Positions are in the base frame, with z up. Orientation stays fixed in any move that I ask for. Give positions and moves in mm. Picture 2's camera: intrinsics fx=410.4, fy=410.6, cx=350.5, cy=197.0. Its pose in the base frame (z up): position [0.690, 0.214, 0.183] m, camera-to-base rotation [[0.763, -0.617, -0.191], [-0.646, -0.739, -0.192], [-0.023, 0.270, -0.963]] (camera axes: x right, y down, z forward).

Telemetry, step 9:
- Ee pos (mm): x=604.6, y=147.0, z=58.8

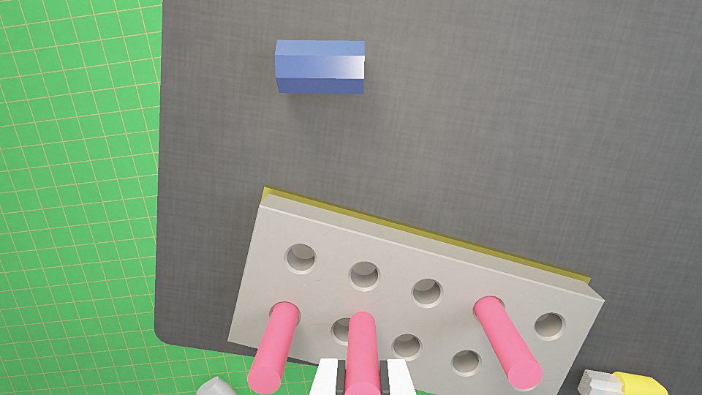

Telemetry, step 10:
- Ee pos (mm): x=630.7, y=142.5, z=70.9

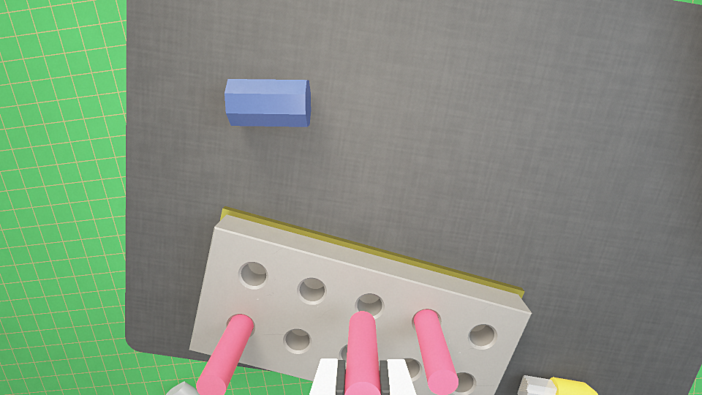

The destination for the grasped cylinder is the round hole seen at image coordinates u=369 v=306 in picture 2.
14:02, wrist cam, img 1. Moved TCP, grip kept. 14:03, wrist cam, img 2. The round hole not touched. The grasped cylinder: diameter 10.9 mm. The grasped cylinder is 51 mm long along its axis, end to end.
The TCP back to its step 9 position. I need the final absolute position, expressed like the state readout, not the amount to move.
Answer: x=604.6, y=147.0, z=58.8
